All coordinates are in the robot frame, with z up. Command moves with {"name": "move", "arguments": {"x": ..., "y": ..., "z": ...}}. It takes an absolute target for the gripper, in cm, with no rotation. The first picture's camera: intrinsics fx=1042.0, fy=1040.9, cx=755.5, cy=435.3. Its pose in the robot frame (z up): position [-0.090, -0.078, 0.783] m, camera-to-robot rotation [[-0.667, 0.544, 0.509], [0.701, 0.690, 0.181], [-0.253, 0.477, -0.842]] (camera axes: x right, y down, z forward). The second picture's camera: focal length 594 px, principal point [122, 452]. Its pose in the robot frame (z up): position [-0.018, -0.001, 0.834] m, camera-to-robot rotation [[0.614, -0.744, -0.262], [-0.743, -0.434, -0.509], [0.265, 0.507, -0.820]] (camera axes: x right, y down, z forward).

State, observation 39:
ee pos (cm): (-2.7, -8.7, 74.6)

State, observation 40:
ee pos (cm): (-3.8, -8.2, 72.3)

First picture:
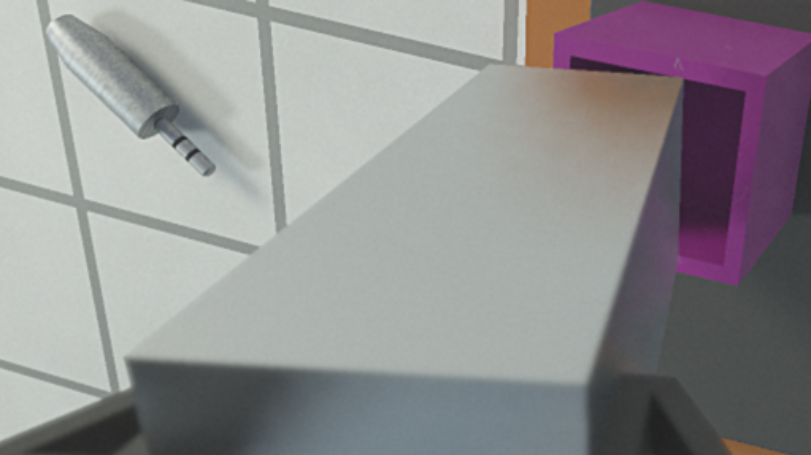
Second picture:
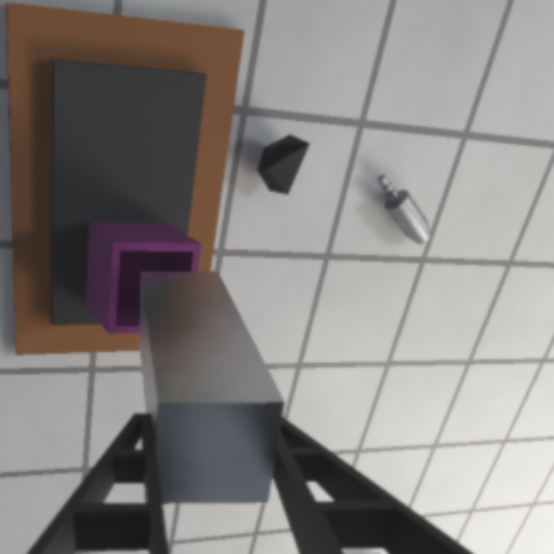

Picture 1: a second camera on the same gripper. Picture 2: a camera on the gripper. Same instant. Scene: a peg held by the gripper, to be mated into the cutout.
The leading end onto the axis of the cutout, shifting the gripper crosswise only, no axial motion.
{"name": "move", "arguments": {"x": -3.8, "y": -7.7, "z": 72.3}}
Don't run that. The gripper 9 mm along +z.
{"name": "move", "arguments": {"x": -3.8, "y": -8.2, "z": 73.2}}
